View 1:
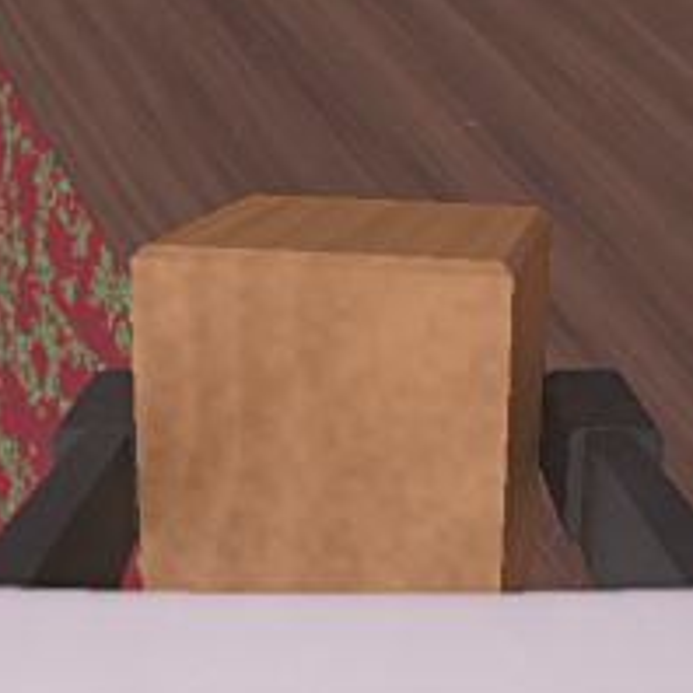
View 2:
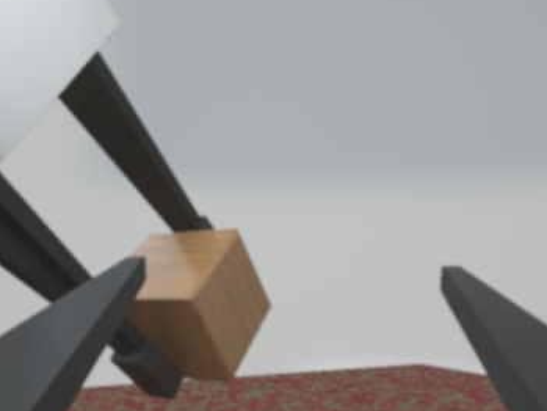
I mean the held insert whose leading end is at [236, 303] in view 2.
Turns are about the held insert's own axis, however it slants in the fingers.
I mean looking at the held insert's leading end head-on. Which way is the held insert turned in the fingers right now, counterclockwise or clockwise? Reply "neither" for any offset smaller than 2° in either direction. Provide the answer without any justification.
Clockwise

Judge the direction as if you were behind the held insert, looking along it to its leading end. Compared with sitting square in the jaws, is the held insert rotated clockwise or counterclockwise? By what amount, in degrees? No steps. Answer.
13° counterclockwise

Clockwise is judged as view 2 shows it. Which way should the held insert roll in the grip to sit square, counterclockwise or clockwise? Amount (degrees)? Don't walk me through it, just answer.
13° counterclockwise
